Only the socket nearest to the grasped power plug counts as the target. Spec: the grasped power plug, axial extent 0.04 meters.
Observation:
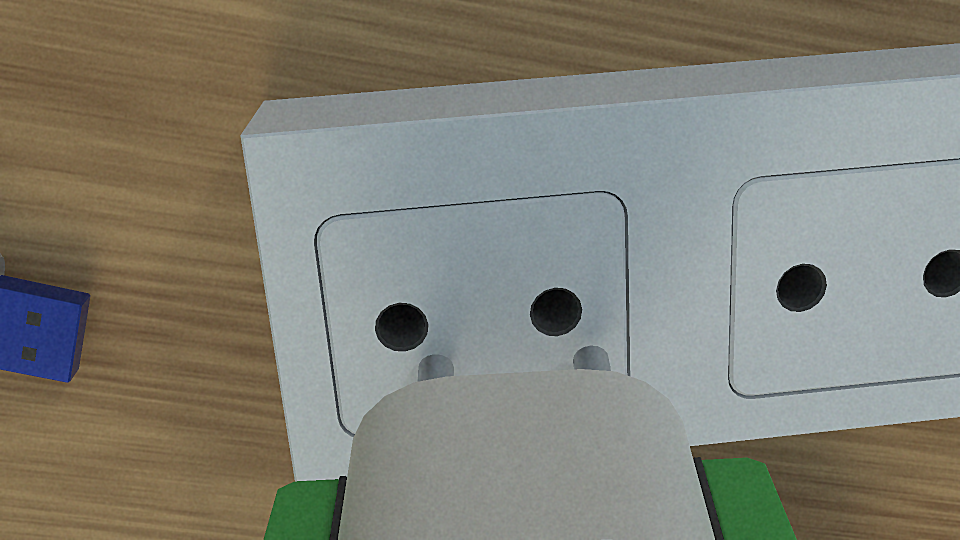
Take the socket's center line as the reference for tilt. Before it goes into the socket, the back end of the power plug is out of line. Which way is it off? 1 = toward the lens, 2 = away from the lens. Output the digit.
2

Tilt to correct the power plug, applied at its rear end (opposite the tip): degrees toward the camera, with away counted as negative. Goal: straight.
11°

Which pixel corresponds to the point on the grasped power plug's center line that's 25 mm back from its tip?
(522, 516)

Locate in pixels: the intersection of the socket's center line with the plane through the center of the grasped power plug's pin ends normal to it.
(480, 324)

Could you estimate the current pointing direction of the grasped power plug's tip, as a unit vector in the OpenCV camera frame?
[-0.01, -0.54, 0.84]

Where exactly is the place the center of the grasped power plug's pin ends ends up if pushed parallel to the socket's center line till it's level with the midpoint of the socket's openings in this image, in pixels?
(511, 356)

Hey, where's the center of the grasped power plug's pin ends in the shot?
(513, 361)

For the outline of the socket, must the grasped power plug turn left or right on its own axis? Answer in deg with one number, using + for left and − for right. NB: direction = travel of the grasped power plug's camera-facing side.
0

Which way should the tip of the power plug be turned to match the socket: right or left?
Left

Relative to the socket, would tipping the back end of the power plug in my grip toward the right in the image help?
Yes

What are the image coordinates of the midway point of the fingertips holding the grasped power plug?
(520, 484)

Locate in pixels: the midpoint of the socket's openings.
(479, 319)

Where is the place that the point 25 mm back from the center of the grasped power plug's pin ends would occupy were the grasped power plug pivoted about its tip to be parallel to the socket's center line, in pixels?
(543, 471)

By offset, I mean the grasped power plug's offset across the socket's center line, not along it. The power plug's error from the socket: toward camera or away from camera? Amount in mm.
Away from camera, 6 mm.
